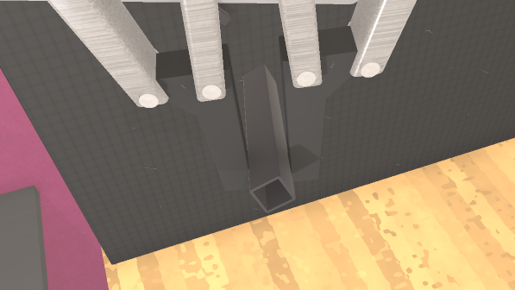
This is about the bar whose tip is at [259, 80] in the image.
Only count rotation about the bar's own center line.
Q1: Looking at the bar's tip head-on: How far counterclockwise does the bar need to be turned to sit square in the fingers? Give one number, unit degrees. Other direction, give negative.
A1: 24
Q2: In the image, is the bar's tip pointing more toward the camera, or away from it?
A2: Away
